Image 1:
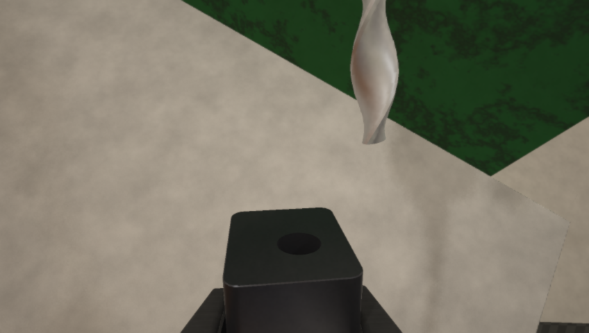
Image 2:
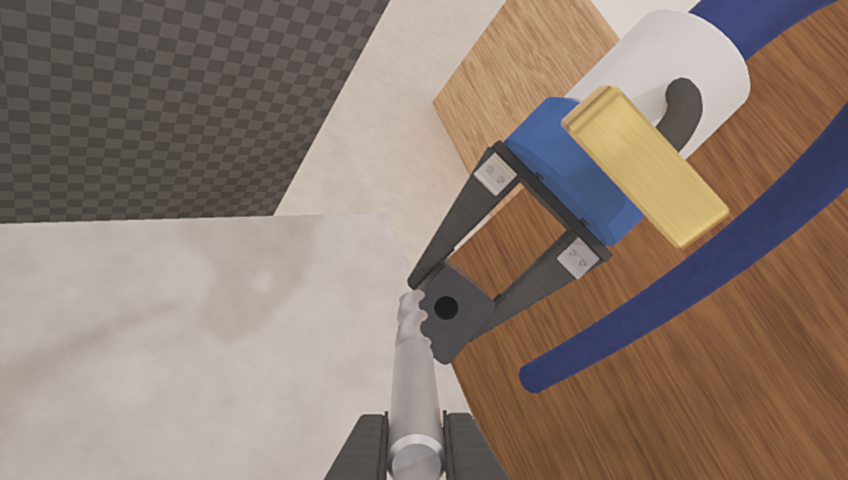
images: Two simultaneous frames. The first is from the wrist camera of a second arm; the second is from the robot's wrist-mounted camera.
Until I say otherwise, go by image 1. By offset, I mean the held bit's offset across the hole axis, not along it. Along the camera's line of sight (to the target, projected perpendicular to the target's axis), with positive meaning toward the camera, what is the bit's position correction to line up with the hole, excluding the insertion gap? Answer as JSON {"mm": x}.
{"mm": 7.2}
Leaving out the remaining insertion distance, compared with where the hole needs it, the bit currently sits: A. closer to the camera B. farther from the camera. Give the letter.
B
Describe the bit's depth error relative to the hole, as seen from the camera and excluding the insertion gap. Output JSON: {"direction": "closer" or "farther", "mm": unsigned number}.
{"direction": "farther", "mm": 7.2}
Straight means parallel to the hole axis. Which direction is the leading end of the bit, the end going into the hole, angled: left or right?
right
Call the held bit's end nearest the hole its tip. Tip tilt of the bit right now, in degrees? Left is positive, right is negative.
-3°
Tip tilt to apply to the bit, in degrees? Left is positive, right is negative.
+3°
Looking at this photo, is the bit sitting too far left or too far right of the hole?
It's sitting too far right.
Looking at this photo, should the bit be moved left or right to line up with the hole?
It should be moved left.
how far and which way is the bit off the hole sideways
20.4 mm right
